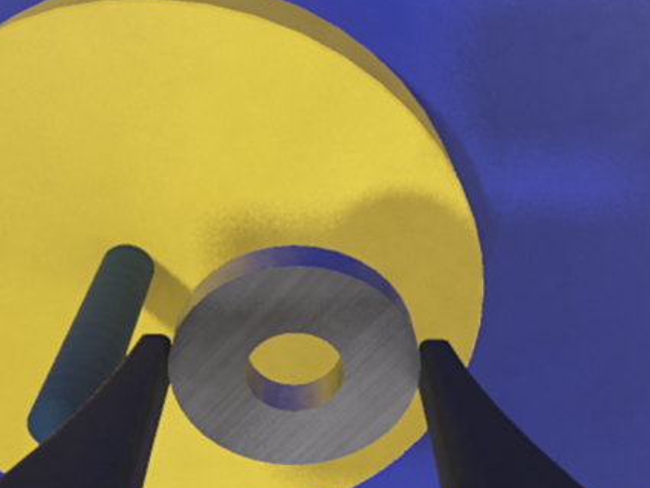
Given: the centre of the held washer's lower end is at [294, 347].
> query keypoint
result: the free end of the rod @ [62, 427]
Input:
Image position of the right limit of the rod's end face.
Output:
[98, 434]
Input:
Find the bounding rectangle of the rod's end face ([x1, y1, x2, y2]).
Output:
[26, 400, 98, 453]
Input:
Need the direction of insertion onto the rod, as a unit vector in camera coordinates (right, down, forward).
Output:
[0.01, -0.46, 0.89]
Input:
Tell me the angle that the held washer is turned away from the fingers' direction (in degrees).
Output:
1.5°
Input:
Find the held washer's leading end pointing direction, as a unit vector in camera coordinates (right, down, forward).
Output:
[-0.01, -0.45, 0.89]
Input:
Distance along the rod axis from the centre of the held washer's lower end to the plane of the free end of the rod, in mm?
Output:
6.7 mm
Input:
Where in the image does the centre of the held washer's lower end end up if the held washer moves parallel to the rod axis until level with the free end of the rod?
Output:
[294, 318]
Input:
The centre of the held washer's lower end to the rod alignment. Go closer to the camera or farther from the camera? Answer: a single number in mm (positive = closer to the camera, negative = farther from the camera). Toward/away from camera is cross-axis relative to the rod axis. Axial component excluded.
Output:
-30.8
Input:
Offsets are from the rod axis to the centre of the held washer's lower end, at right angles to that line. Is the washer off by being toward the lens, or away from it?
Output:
Toward the lens, 30.8 mm.
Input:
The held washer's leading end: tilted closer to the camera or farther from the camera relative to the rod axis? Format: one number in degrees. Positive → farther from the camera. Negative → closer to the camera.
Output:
0.8
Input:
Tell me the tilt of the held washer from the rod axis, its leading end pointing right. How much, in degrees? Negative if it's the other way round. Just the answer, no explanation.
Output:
-1.2
